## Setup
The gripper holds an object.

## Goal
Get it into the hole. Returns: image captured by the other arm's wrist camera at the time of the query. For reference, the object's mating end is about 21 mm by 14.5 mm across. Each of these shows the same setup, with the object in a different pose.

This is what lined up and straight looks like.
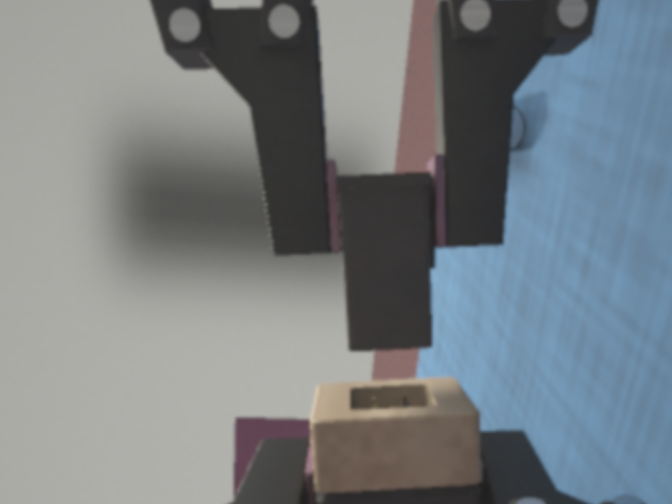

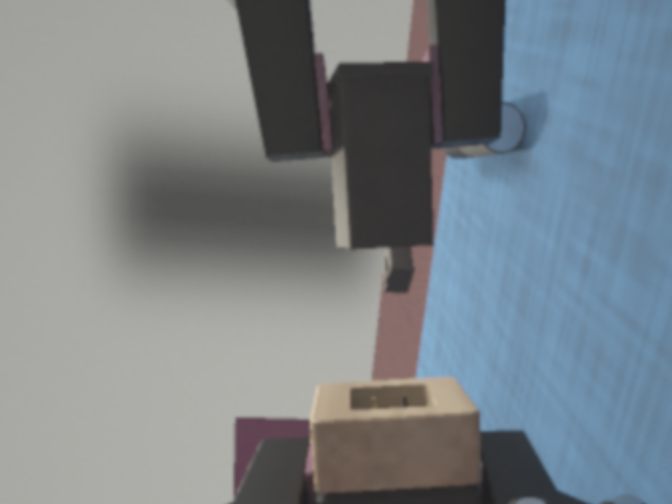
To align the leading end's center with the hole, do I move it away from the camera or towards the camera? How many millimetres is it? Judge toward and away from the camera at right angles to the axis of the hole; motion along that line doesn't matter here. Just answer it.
Towards, 3 mm

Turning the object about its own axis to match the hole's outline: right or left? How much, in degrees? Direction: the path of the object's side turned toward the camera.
Left, 7.3 degrees

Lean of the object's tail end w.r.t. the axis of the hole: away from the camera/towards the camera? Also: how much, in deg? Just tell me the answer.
0.0 degrees
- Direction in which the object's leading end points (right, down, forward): [0.05, 0.96, 0.26]

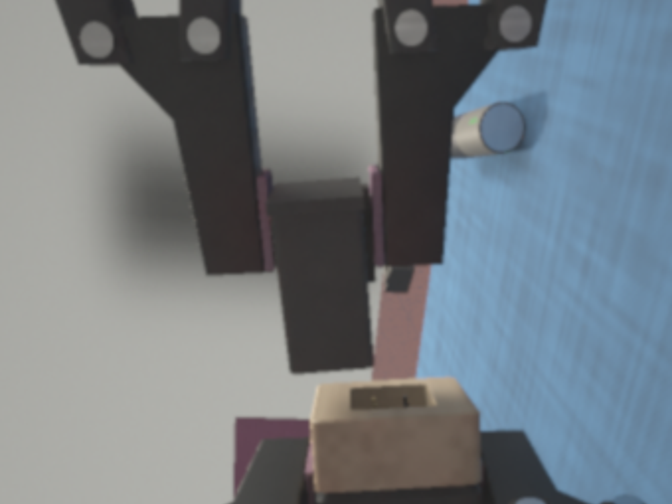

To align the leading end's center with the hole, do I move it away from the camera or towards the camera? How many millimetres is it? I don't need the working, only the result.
Away, 1 mm

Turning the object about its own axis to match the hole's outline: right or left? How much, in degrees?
0.0 degrees

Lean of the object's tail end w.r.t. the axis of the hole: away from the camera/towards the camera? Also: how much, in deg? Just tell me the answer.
Towards, 10.6 degrees
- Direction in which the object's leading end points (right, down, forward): [0.06, 0.90, 0.43]

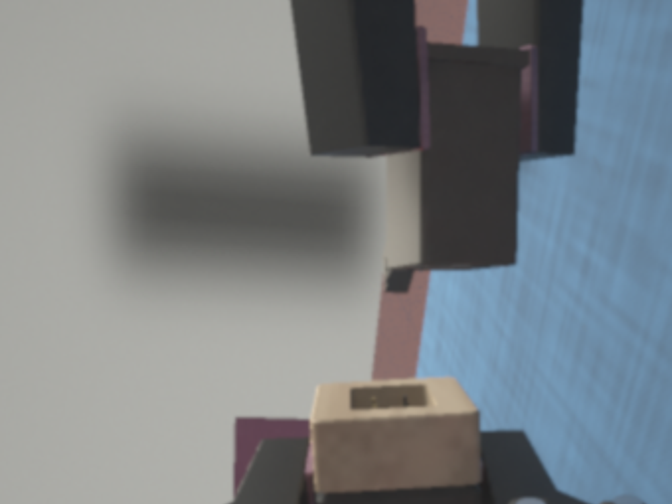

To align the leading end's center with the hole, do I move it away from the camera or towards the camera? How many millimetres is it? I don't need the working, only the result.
Away, 20 mm

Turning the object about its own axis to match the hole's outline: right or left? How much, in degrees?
Left, 11.9 degrees

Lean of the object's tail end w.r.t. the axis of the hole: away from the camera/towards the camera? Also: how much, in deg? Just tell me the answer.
Away, 4.7 degrees
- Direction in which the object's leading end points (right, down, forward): [0.00, 0.98, 0.18]

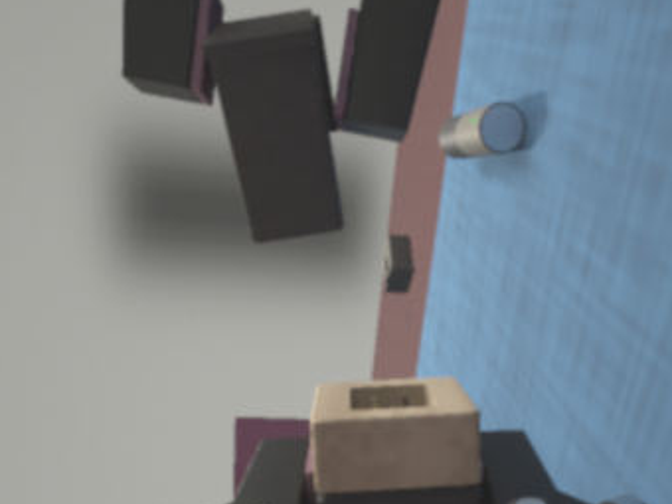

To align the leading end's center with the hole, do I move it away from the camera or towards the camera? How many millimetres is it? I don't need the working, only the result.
Away, 7 mm

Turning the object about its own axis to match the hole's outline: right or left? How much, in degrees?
Left, 0.8 degrees

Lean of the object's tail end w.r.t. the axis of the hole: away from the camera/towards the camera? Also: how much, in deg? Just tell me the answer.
Towards, 19.7 degrees
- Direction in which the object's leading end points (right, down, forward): [0.13, 0.81, 0.57]

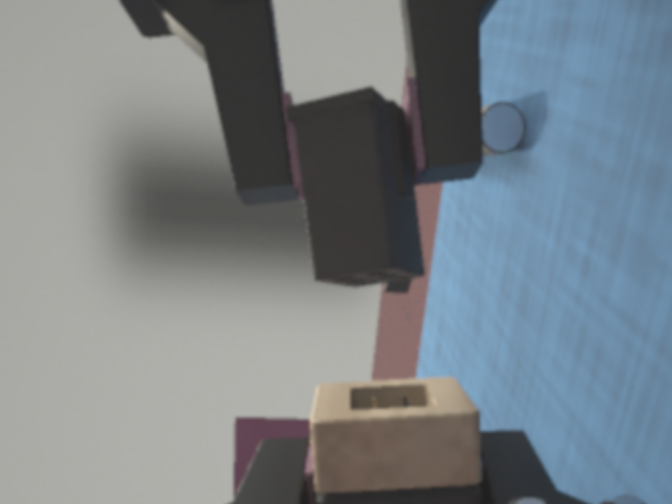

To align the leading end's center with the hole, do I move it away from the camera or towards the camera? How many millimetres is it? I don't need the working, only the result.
0 mm

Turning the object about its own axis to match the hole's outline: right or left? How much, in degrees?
Right, 19.8 degrees

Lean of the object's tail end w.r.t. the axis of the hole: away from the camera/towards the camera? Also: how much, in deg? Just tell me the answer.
Away, 9.3 degrees
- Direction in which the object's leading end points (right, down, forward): [0.12, 0.99, 0.10]

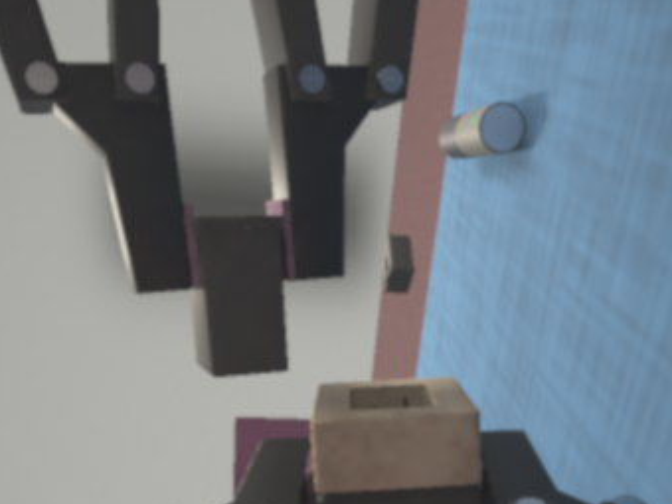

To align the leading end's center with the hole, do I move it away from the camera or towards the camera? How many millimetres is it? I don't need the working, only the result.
Towards, 15 mm

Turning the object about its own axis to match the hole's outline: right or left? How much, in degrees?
Left, 19.0 degrees

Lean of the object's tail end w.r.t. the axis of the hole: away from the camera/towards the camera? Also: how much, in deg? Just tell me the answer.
Away, 0.8 degrees
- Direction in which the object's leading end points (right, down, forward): [0.03, 0.97, 0.24]

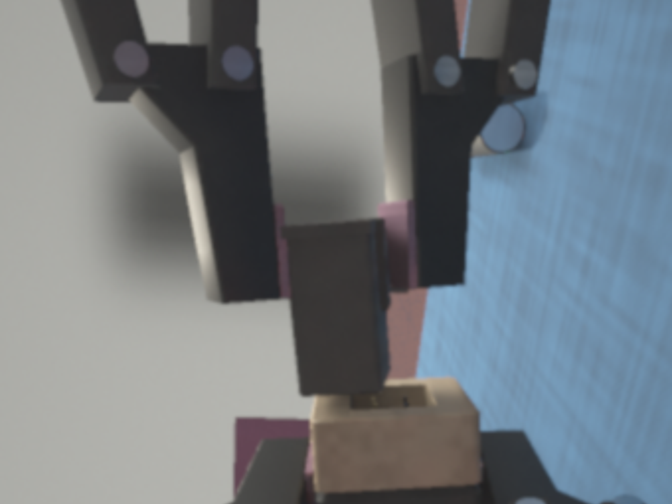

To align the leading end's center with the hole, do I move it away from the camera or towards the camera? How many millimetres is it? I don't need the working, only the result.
0 mm

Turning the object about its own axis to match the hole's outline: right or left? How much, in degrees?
Right, 7.3 degrees

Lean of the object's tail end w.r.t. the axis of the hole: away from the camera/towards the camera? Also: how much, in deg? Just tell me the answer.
Towards, 1.7 degrees
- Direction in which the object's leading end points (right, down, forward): [0.07, 0.95, 0.29]
